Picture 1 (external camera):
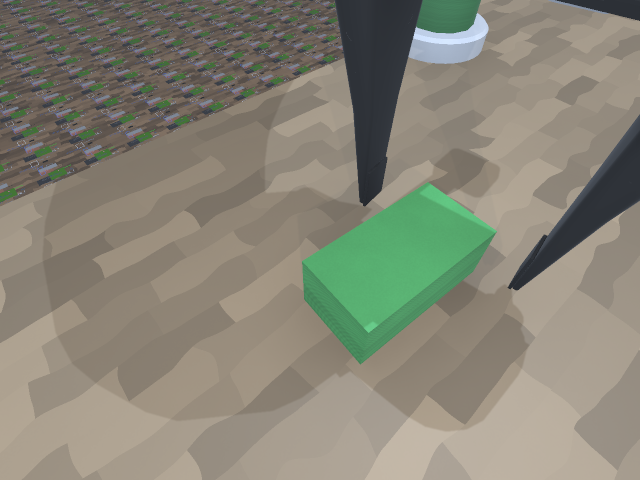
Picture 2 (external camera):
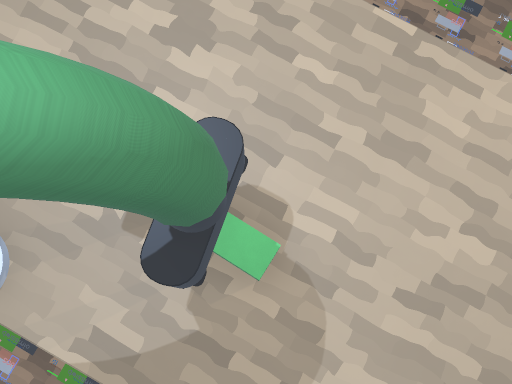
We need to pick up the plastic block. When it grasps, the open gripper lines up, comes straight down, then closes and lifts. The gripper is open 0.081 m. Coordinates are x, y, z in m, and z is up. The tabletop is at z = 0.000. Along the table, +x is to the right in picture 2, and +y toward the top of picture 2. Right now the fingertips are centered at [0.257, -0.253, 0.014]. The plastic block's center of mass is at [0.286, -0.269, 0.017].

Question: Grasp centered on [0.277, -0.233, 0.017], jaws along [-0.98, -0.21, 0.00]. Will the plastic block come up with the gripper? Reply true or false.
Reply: false
